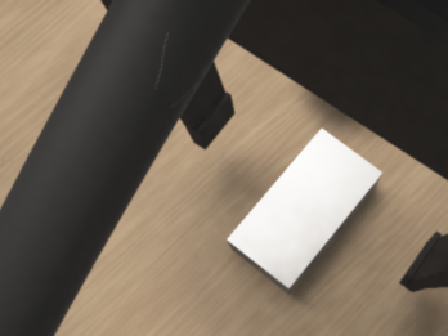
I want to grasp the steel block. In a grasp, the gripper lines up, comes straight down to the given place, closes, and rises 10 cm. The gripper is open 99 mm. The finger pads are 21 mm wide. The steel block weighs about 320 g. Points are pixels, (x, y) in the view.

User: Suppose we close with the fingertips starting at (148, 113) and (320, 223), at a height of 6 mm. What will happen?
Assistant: A finger hits the steel block on the way in.
